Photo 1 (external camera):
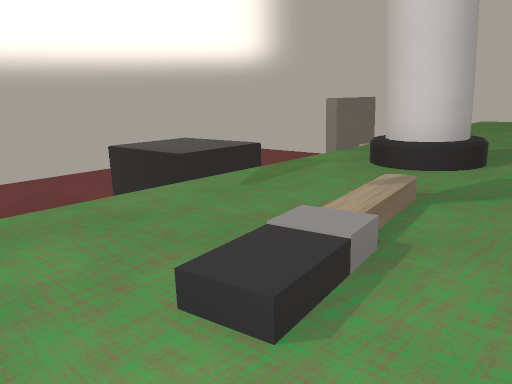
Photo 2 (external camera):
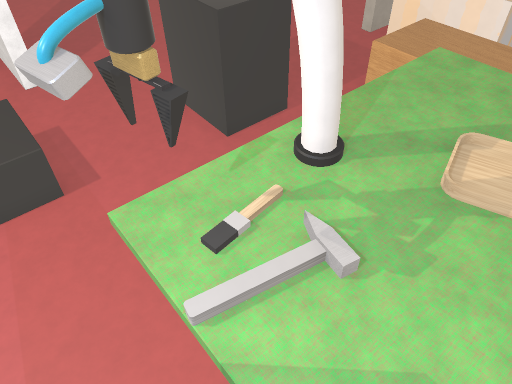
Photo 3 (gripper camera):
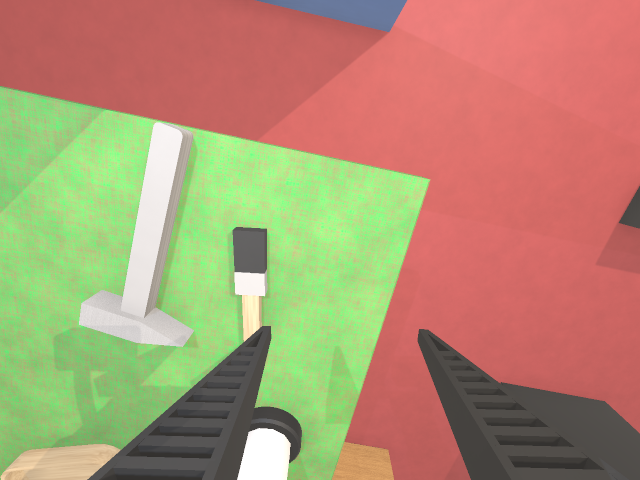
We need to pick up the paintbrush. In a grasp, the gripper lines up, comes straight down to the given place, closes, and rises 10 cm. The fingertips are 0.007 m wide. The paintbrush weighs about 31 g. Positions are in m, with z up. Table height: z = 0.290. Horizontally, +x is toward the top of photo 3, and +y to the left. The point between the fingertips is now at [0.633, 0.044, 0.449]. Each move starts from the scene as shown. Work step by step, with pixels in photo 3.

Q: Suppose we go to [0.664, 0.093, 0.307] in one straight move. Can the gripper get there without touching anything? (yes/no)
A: Path of the gripper's tip: [344, 333] to [282, 208]
Height above the table: 0.159 m to 0.017 m
Nothing is in the way.
Answer: yes

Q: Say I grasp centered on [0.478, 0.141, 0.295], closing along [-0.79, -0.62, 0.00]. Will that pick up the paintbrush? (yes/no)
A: Open fingertips: [230, 338] and [270, 378]
Their height above the table: 0.005 m
Way in: clear.
The fingers overlap it by 0.007 m from their tips.
They only catch its edge, so the first finger pushes it aside.
Answer: no

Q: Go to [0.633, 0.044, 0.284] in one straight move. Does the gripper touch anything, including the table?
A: Path of the gripper's tip: [344, 333] to [334, 233]
Height above the table: 0.159 m to -0.006 m
After 0.160 m, a finger hits the table at [300, 237].
Answer: Yes
